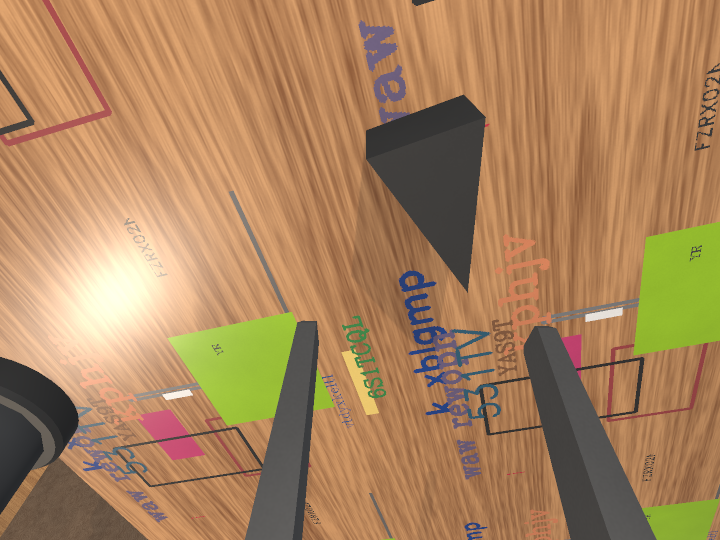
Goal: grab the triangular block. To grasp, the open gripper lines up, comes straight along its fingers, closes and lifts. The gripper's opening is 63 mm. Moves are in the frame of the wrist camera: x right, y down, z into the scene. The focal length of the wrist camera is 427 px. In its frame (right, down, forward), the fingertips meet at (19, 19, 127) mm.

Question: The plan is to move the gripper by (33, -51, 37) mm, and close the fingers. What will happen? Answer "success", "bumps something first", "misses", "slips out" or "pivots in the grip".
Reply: bumps something first

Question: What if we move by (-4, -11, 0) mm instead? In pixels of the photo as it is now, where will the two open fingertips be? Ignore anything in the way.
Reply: (305, 294) and (516, 299)

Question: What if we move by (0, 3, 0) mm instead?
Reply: (317, 340) and (528, 345)

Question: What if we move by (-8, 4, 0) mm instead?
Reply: (291, 344) and (502, 349)

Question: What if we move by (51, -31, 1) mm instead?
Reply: (488, 229) and (697, 233)

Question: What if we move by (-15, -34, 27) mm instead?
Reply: (283, 227) and (457, 231)
